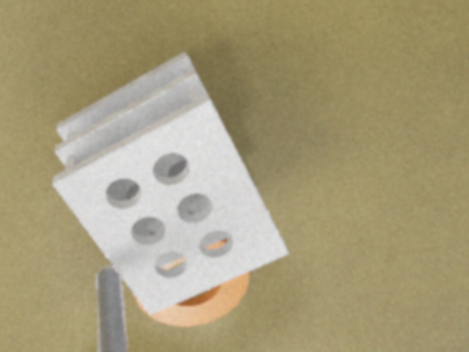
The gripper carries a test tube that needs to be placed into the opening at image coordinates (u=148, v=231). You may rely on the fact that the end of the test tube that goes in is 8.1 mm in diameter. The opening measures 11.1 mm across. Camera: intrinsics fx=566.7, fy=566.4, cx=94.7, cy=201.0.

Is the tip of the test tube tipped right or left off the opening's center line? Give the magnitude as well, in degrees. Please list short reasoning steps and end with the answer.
Tip at (108, 274)
30 mm back along its center line: (113, 344)
If it were straight, that would be at (113, 344)
The difference has a component of 0.5 px left
At about 3.64 px/mm, that's 0.5 / 3.64 = 0.1 mm
Its back end leans asin(0.1 / 30) = 0° that way
Answer: 0°

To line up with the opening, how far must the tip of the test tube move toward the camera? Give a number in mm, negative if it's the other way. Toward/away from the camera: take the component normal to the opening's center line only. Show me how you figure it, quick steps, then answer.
Tip at (108, 274), opening at (148, 231)
Gap along the axis ≈ 5.2 mm
Pushed straight in, it lands at (107, 264)
Its miss has a component of 27.9 px away from the camera
Scale that way ≈ 2.48 px/mm
Offset = 27.9 / 2.48 = 11.2 mm
Answer: 11.2

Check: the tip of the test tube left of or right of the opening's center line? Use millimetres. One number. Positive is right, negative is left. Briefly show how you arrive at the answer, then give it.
Tip at (108, 274), opening at (148, 231)
Gap along the axis ≈ 5.2 mm
Pushed straight in, it lands at (107, 264)
Its miss has a component of 44.5 px left
Scale that way ≈ 3.12 px/mm
Offset = 44.5 / 3.12 = 14.3 mm
Answer: -14.3

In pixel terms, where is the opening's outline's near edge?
(146, 216)

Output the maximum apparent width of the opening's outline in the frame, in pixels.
35

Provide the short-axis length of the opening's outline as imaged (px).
28

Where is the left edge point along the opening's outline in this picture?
(130, 233)

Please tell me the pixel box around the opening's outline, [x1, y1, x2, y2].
[130, 216, 165, 245]

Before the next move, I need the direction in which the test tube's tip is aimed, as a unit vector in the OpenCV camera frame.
[-0.02, -0.53, 0.84]

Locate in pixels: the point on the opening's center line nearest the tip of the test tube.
(150, 240)
